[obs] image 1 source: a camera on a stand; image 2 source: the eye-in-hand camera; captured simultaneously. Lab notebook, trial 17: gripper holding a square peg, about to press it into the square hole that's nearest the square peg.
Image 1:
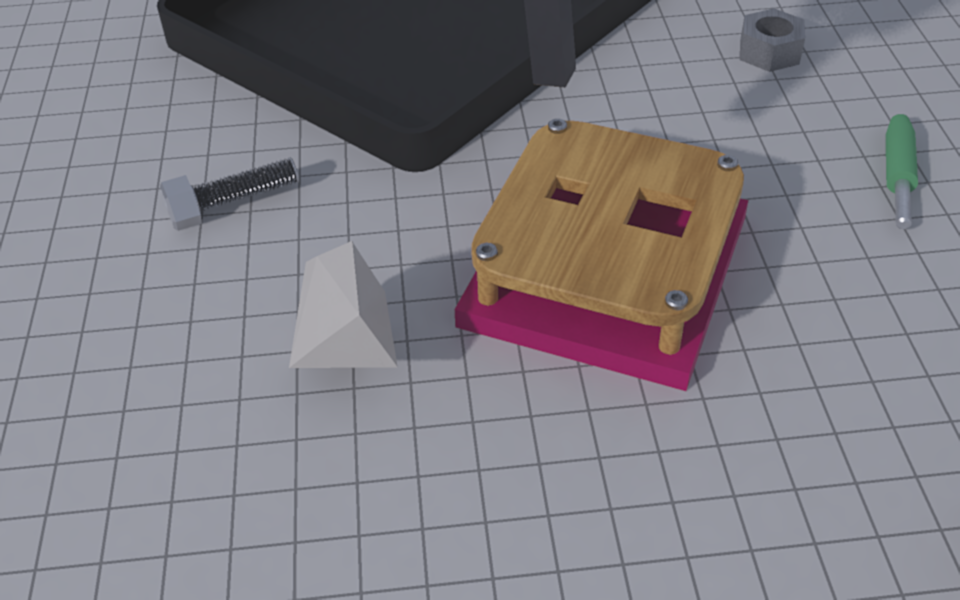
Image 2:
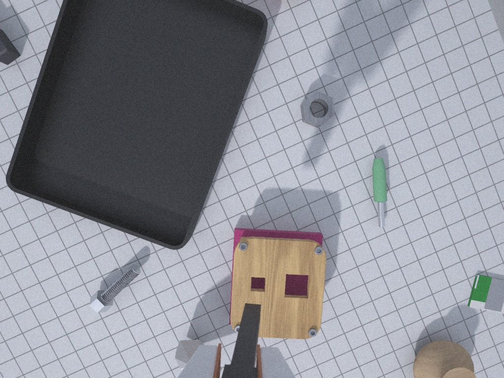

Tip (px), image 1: (555, 78)
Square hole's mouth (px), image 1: (567, 190)
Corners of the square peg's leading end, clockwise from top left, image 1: (545, 68), (573, 71), (564, 87), (536, 84)
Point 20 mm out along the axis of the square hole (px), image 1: (569, 127)
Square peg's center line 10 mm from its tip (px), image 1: (551, 41)
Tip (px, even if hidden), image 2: (252, 310)
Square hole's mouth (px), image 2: (258, 284)
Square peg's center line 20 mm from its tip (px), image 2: (248, 334)
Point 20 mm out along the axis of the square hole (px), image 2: (259, 299)
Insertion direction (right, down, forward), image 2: [-0.02, -0.07, 1.00]
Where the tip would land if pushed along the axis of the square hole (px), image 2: (251, 284)
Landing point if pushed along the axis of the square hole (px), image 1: (551, 186)
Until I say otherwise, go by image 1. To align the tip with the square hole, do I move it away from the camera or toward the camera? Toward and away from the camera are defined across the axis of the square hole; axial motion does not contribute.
Toward
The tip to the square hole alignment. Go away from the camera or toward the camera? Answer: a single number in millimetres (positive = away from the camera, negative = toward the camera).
-1
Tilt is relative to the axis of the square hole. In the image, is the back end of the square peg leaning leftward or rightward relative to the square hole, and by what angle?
Leftward, 6°
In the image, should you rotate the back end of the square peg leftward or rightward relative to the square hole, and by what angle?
Rightward, 6°
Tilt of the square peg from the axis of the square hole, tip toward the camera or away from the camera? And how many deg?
1° toward
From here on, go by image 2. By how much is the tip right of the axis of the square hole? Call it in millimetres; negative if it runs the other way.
-4
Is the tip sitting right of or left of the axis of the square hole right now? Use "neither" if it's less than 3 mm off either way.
Left
